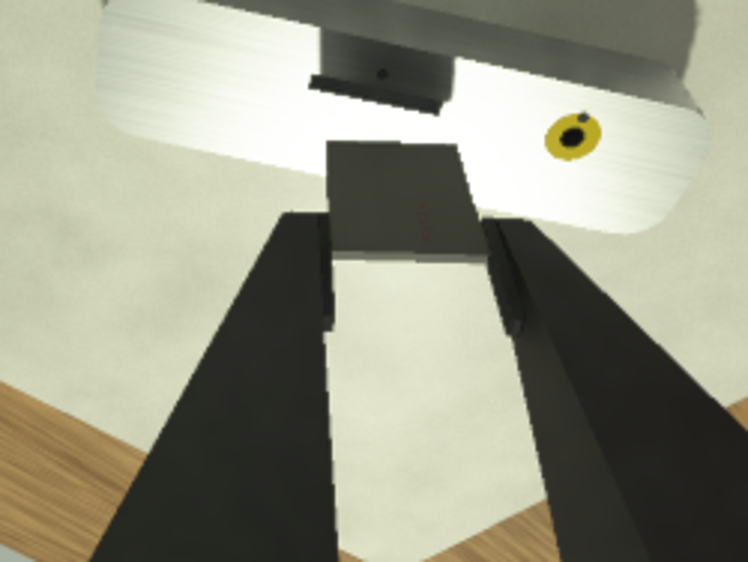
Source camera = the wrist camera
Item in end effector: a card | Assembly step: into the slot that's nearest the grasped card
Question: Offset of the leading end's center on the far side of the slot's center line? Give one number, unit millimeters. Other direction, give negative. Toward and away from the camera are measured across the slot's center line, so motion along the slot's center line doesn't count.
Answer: 6.1
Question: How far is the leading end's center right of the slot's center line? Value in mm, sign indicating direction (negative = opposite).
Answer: 2.0
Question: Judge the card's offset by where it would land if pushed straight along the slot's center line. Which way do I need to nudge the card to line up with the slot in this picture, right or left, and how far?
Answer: Left, 2.0 mm
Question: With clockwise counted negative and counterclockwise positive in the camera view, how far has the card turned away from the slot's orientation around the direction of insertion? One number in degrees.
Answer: +9°
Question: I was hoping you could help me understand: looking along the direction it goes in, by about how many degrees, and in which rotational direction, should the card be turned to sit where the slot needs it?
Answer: 9° clockwise
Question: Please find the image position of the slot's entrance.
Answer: (376, 95)
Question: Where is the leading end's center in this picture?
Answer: (390, 145)
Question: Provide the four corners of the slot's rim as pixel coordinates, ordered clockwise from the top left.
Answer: (310, 73), (444, 101), (439, 117), (307, 89)
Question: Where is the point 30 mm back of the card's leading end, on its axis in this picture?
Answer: (408, 249)
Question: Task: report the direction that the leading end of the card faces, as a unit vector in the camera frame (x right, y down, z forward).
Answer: [-0.01, -0.65, 0.76]
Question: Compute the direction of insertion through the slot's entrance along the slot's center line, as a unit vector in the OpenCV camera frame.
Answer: [0.05, -0.66, 0.75]
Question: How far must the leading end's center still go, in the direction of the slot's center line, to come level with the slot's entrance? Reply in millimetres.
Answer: 7.7 mm
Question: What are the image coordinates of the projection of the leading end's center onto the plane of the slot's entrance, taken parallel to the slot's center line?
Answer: (388, 123)
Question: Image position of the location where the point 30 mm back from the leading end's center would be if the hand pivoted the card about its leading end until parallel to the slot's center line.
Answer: (398, 251)
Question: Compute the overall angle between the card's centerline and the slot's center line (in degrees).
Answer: 3°
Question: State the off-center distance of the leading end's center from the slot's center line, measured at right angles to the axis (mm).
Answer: 6.4 mm
